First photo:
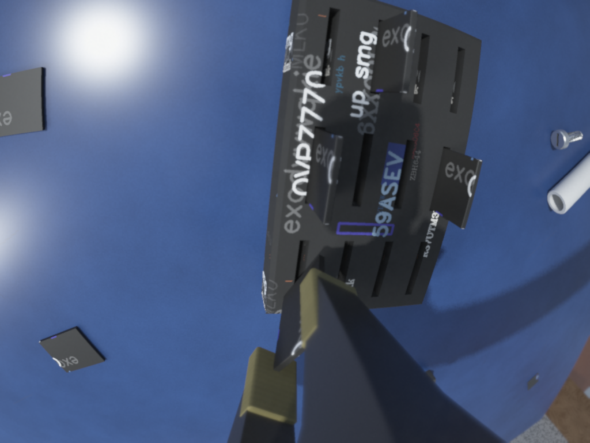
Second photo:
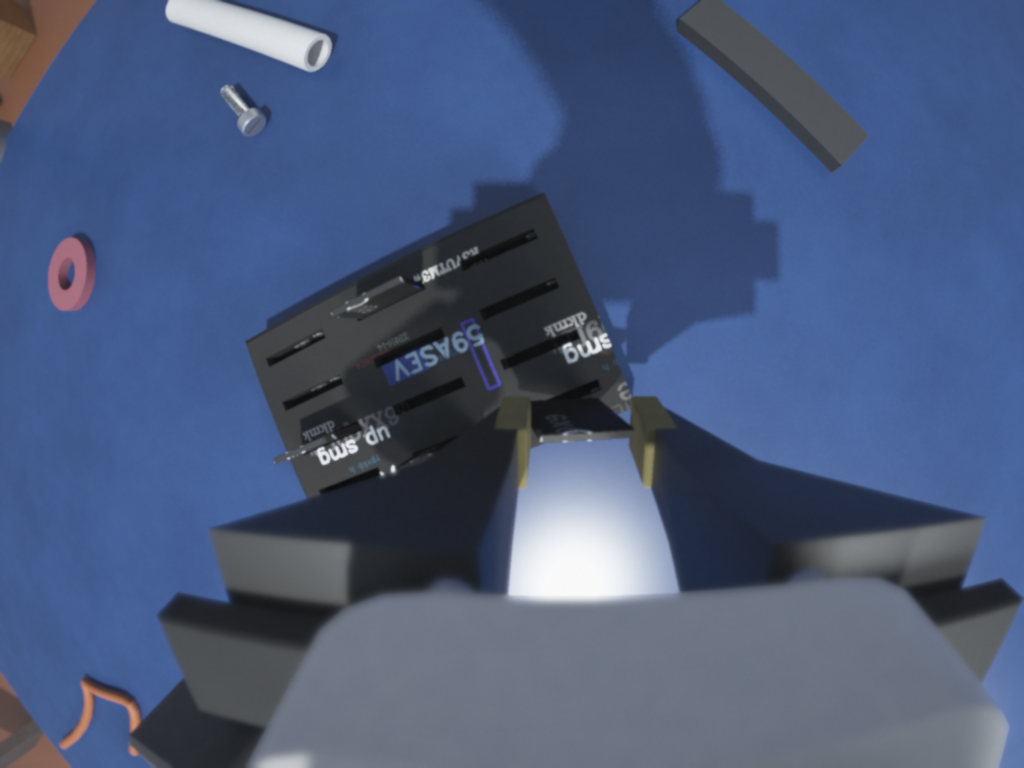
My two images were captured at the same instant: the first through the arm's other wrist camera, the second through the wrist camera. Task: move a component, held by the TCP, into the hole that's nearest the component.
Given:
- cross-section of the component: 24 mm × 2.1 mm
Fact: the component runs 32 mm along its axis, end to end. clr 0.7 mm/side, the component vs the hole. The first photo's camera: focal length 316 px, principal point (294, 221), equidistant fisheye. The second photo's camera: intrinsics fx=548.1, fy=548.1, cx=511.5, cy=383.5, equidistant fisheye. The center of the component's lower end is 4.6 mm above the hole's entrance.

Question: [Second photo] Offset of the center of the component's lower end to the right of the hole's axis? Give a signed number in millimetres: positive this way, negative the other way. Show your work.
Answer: Leading end at (558, 402), hole at (561, 399)
Gap along the axis ≈ 4.6 mm
Pushed straight in, it lands at (559, 400)
Its miss has a component of 1.5 px to the left
Scale that way ≈ 3.28 px/mm
Offset = 1.5 / 3.28 = 0.5 mm
Answer: -0.5

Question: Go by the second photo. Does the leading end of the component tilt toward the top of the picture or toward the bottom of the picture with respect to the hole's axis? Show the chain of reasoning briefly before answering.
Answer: Leading end at (558, 402)
30 mm back along its center line: (587, 434)
If it were straight, that would be at (551, 416)
The difference has a component of 17.8 px toward the bottom of the picture
At about 4.06 px/mm, that's 17.8 / 4.06 = 4.4 mm
Its back end leans asin(4.4 / 30) = 8° that way, so its leading end points toward the top of the picture
Answer: up

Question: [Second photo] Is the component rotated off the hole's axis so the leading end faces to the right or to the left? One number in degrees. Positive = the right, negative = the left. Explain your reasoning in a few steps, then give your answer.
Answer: Leading end at (558, 402)
30 mm back along its center line: (587, 434)
If it were straight, that would be at (551, 416)
The difference has a component of 36.3 px to the right
At about 4.1 px/mm, that's 36.3 / 4.1 = 8.9 mm
Its back end leans asin(8.9 / 30) = 17° that way, so its leading end points to the left
Answer: -17

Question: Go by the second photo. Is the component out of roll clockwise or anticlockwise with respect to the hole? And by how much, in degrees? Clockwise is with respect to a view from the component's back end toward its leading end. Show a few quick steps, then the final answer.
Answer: Across its leading end, its midline runs from (518, 404) to (597, 400)
Matched to the hole, that would run from (521, 419) to (594, 385)
So it's rolled about 23° clockwise
Answer: clockwise, 23 degrees

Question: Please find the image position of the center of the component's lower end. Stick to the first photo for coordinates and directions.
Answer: (303, 277)

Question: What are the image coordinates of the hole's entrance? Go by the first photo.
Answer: (300, 272)

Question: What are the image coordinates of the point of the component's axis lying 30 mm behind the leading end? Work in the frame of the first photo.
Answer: (296, 349)

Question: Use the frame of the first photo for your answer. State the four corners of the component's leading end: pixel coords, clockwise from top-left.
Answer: (319, 253), (324, 256), (288, 298), (283, 295)

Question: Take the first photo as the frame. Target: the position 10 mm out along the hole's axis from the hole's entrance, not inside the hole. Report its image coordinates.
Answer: (306, 287)

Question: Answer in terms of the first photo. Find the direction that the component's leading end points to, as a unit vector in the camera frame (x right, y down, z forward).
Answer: [0.08, -0.54, 0.84]

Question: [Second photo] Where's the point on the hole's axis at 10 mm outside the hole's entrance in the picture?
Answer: (559, 403)

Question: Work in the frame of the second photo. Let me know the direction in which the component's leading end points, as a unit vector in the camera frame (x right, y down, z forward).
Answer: [-0.16, -0.23, 0.96]

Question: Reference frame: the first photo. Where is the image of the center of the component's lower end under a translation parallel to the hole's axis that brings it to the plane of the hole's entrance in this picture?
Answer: (300, 270)
